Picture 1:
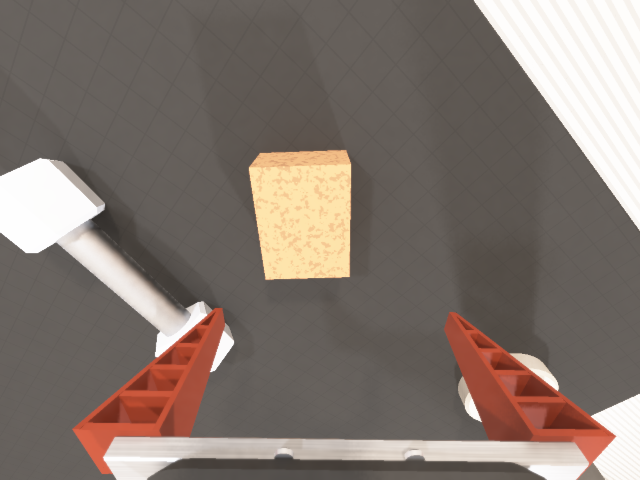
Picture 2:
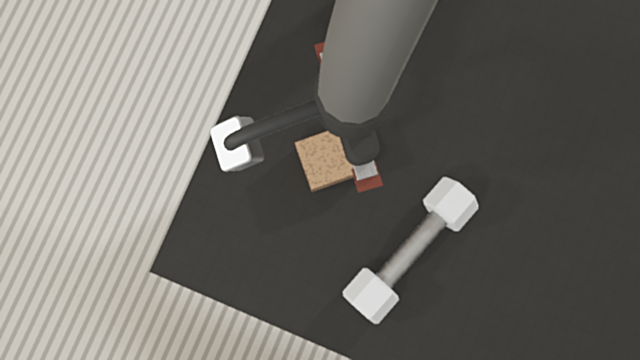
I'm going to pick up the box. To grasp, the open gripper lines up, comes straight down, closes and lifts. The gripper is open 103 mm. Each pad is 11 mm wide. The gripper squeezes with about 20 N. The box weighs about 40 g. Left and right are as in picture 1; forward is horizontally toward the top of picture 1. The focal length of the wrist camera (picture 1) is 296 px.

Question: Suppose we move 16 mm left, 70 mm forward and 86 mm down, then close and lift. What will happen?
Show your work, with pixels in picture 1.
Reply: Open fingertips: [219, 127] and [391, 132]
Their height above the table: 13 mm
Way in: clear.
Between the pads: nothing. They close 9 mm to the side of it.
Answer: The fingers miss it, and close on air.

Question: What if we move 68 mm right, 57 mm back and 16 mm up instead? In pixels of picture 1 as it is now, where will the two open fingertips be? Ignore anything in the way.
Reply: [367, 423] and [568, 426]

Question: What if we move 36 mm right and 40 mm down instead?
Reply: [305, 267] and [482, 271]
